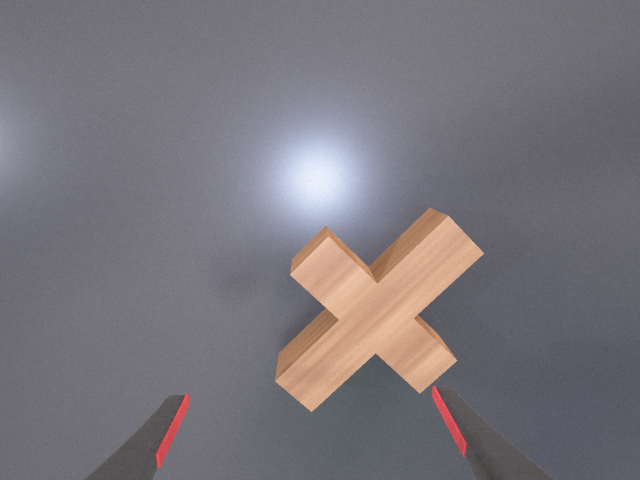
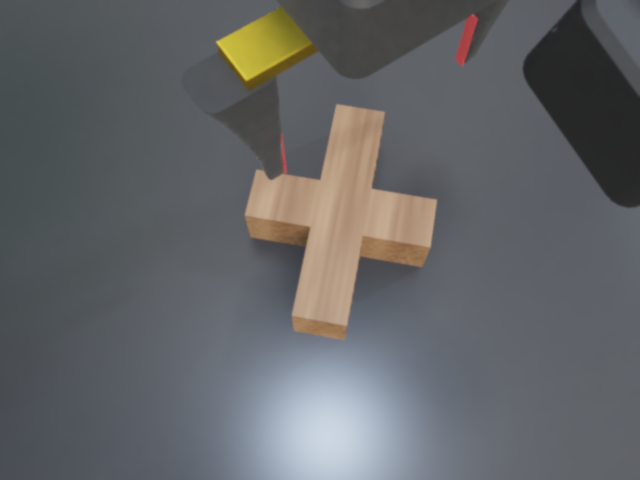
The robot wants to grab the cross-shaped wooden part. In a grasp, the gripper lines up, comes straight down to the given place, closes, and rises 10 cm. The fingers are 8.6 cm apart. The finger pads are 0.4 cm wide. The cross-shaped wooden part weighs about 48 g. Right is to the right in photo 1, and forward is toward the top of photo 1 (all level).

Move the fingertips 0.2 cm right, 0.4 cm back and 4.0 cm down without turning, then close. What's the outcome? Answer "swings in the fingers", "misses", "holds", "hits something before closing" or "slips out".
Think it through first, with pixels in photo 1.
Open fingertips: [220, 353] and [408, 347]
Their height above the table: 0.9 cm
Way in: a finger hits the cross-shaped wooden part at [417, 359].
Answer: hits something before closing
